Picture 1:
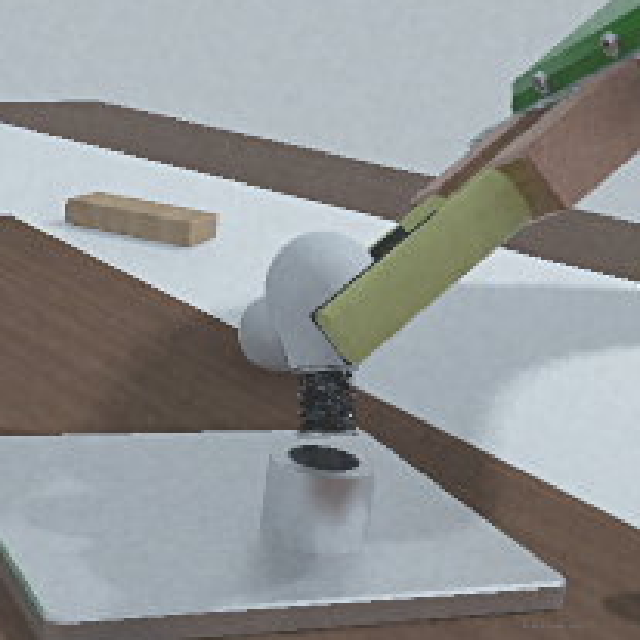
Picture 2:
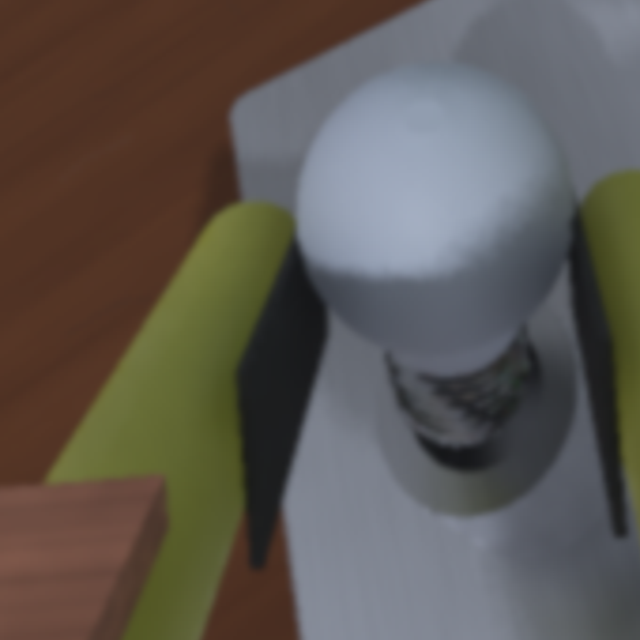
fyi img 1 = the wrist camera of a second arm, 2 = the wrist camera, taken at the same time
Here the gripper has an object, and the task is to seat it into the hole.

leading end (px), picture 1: (327, 435)
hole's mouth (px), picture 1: (323, 458)
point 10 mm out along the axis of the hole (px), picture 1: (330, 411)
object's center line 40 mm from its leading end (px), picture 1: (320, 235)
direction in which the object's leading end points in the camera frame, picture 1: [0.04, 0.99, 0.10]
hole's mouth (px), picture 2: (474, 390)
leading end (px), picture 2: (460, 375)
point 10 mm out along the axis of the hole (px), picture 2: (437, 355)
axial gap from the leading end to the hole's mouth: 5 mm
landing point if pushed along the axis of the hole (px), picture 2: (477, 391)
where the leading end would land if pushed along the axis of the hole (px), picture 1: (324, 457)
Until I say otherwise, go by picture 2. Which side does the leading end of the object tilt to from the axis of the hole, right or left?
left
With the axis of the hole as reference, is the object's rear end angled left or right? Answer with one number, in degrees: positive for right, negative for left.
18
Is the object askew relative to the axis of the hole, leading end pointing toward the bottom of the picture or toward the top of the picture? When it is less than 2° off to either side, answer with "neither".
down
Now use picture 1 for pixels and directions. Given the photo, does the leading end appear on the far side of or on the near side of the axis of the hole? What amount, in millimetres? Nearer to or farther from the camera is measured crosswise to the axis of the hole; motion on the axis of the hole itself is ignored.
0 mm
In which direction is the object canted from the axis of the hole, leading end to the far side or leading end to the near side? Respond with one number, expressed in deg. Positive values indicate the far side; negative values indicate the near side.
-16
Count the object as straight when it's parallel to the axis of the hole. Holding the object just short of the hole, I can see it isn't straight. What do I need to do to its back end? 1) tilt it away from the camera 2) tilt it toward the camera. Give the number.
2
